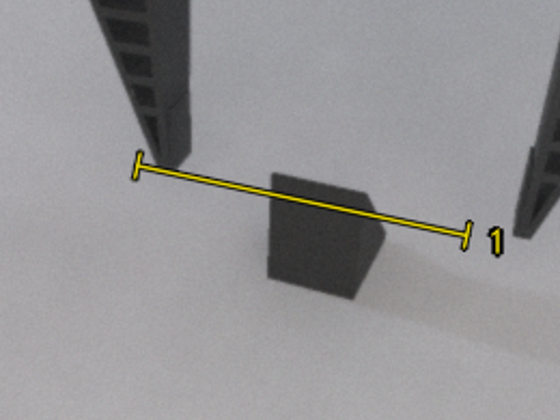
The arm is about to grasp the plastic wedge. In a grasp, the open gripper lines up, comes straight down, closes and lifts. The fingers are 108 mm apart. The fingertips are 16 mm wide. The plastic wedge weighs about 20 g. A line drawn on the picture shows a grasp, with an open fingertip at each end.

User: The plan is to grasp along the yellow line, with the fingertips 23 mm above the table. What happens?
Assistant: It's held firmly, and lifts cleanly.
